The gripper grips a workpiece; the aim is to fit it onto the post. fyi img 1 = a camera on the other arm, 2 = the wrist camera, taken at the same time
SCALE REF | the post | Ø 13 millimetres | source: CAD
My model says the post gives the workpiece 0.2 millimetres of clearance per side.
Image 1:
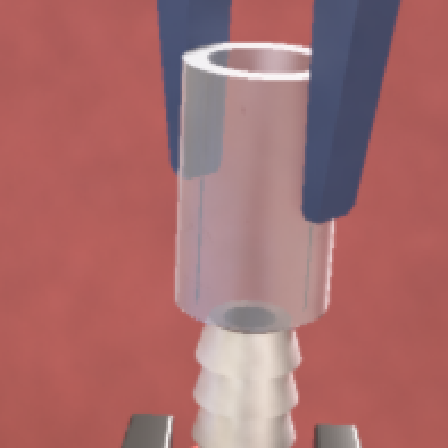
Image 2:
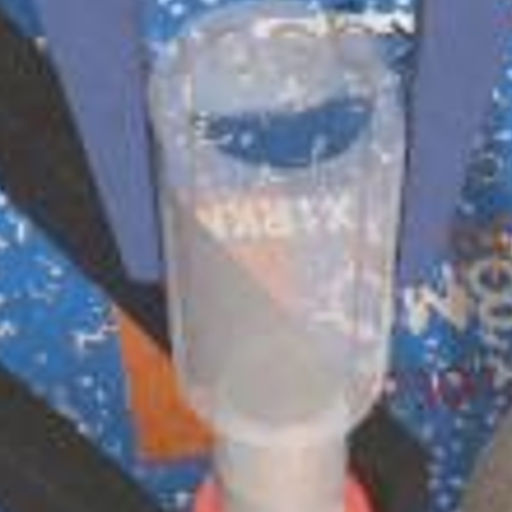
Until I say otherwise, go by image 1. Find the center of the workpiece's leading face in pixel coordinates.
[251, 300]

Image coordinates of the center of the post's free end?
[250, 317]

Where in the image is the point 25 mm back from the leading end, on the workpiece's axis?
[262, 99]

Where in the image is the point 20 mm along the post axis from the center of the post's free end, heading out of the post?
[259, 159]

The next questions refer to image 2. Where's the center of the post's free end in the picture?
[279, 379]

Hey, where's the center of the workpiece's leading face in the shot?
[279, 363]

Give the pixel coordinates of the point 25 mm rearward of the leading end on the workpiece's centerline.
[279, 145]

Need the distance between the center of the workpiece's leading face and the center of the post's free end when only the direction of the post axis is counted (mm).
2.1 mm

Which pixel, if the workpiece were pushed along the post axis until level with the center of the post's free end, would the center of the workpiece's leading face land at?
[279, 379]

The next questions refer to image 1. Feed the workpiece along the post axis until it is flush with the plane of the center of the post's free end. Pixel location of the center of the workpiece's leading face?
[250, 317]
